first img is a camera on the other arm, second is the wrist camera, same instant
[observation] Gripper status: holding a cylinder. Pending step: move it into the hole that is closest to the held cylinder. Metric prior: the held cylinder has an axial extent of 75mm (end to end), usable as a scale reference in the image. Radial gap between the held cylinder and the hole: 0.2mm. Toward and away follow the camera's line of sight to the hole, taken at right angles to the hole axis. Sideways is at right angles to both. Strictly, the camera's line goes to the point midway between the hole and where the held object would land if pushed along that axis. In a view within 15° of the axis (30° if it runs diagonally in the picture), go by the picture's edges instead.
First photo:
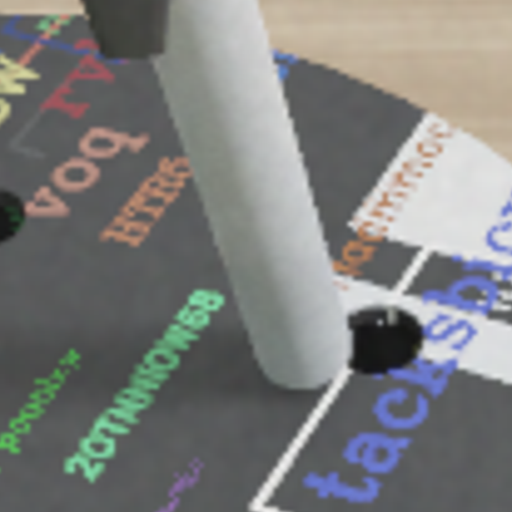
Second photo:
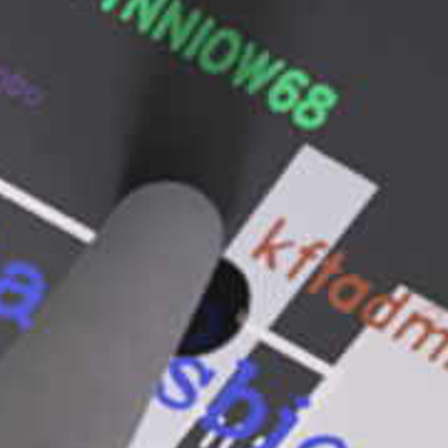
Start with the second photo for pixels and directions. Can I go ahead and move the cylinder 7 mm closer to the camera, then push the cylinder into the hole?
Not yet. That move goes the wrong way. Tilt the cylinder's tail end 13° right and 12° farther from the camera, pivoting on its leading end. Shift the cylinder 7 mm farther from the camera. Then slide it straight in.
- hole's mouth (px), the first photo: [376, 338]
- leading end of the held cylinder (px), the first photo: [303, 346]
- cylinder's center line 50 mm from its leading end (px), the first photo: [207, 41]
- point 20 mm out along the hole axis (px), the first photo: [360, 178]
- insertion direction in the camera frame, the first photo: [0.12, 0.80, 0.59]
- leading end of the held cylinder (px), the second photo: [163, 239]
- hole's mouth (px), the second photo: [192, 305]
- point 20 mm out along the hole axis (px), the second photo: [240, 407]
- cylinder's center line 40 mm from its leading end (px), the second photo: [62, 406]
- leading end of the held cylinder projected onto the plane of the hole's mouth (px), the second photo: [157, 225]
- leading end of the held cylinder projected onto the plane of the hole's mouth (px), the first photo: [306, 371]
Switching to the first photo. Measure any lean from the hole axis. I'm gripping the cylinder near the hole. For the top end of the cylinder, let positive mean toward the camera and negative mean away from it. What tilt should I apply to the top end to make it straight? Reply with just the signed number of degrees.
-17
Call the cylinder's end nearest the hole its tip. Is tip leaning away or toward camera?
away
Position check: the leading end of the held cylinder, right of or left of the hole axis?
left
